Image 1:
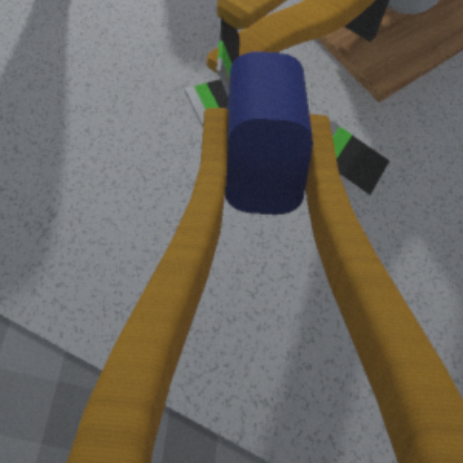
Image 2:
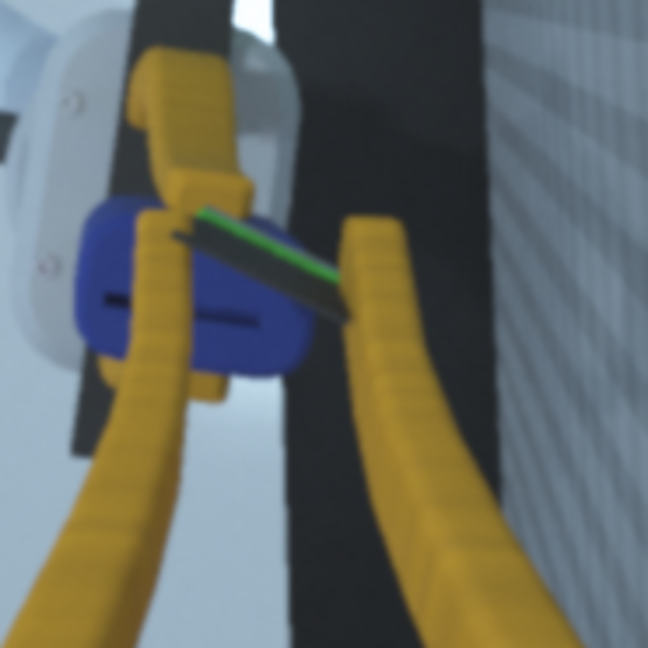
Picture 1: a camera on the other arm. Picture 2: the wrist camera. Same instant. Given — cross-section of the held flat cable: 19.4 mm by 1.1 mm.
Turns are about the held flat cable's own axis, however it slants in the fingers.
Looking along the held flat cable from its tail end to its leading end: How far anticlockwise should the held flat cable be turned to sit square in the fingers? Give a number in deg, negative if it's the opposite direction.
+22.9
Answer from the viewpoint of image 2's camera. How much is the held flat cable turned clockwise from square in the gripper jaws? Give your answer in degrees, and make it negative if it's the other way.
+22.9
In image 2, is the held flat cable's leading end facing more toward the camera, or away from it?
away
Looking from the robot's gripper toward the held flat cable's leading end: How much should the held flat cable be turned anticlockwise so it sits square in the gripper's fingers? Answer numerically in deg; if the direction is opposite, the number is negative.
+22.9
